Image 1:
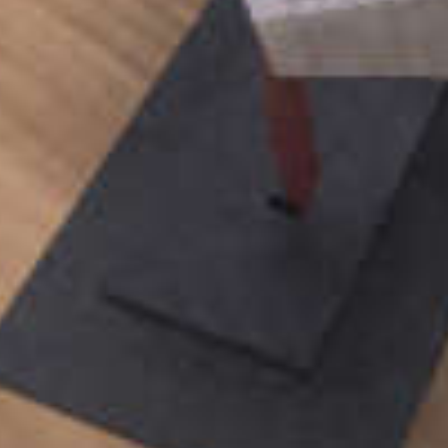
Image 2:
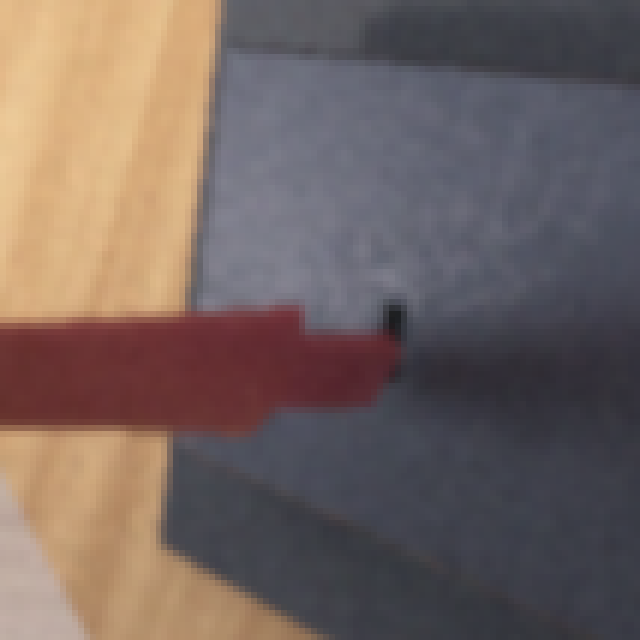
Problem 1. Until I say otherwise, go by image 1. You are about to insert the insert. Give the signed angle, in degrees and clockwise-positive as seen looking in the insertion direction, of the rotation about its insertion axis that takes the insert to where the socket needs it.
-24°

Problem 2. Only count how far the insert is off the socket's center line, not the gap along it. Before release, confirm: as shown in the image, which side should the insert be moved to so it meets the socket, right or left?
Left

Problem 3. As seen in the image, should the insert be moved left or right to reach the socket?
Left

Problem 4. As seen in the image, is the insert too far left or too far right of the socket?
Too far right
